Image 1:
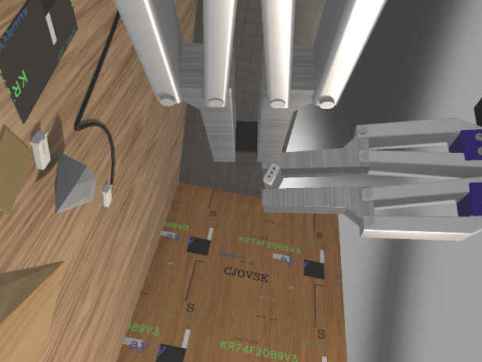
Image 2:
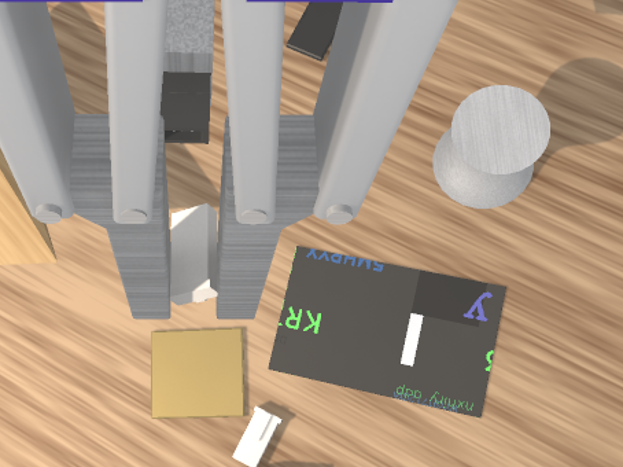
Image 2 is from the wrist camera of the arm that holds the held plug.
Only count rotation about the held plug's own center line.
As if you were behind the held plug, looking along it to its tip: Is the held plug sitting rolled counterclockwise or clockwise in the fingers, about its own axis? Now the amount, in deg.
31° counterclockwise

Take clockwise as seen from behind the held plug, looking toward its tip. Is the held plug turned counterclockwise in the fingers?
Yes

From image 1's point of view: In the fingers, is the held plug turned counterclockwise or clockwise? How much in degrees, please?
31° clockwise

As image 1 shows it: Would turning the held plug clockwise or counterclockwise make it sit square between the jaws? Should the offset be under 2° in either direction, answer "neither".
Counterclockwise
